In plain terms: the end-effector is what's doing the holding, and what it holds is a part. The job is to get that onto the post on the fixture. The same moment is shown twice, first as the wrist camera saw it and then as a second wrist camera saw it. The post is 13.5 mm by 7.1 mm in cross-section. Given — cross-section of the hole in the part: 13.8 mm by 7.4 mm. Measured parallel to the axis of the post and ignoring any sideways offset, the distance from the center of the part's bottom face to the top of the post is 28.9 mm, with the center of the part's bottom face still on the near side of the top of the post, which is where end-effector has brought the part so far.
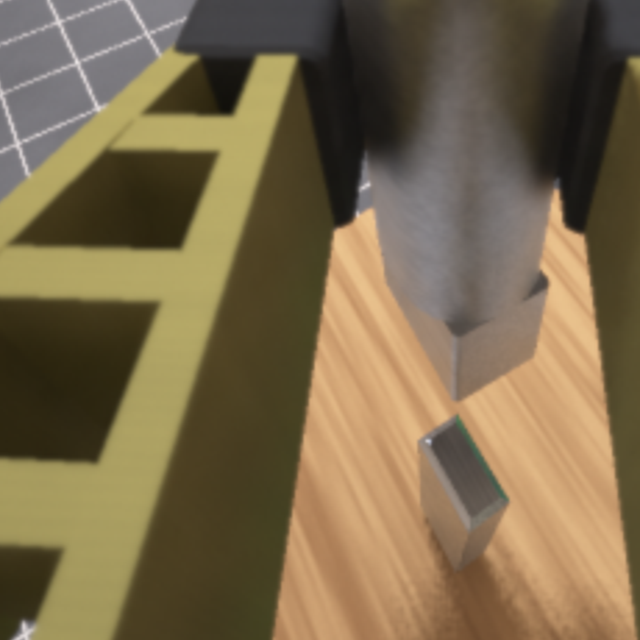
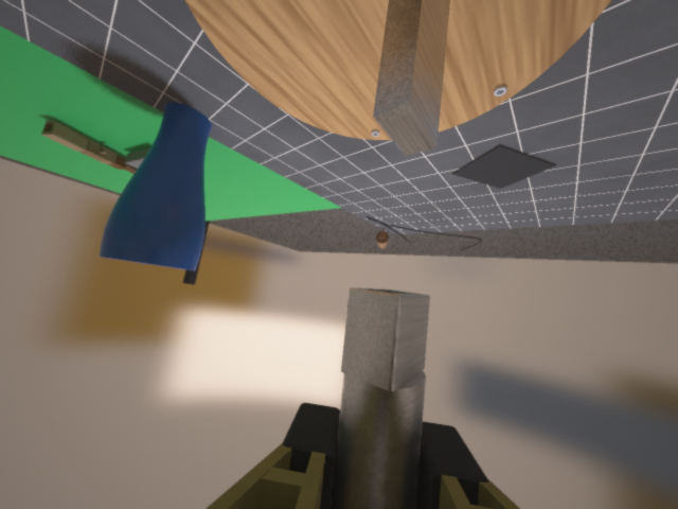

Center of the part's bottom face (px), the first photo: (456, 315)
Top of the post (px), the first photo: (462, 468)
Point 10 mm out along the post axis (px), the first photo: (465, 451)
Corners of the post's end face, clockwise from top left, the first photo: (427, 441), (455, 421), (500, 497), (471, 519)
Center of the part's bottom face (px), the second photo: (392, 291)
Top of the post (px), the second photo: (406, 137)
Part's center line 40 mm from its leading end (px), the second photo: (374, 490)
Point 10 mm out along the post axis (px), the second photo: (400, 186)
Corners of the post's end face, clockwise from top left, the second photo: (380, 123), (406, 114), (429, 149), (406, 155)
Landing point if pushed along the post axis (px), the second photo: (406, 166)
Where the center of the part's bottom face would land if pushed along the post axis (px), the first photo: (450, 390)
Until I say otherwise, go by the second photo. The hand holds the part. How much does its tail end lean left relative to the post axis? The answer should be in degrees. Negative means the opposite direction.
-1
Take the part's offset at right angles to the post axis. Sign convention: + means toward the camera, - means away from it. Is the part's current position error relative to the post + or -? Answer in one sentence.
The error is -.
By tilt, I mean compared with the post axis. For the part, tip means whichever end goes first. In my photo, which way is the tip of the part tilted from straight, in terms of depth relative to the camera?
Toward the camera
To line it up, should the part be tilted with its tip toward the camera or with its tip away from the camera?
Tilt it 4° with its tip away from the camera.
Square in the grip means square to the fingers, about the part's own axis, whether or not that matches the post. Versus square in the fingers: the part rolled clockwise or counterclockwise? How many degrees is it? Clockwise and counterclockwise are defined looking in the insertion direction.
Counterclockwise, 32 deg
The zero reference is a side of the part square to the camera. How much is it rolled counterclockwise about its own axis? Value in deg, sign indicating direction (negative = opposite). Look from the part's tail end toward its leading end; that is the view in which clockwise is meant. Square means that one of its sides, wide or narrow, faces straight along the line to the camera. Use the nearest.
24
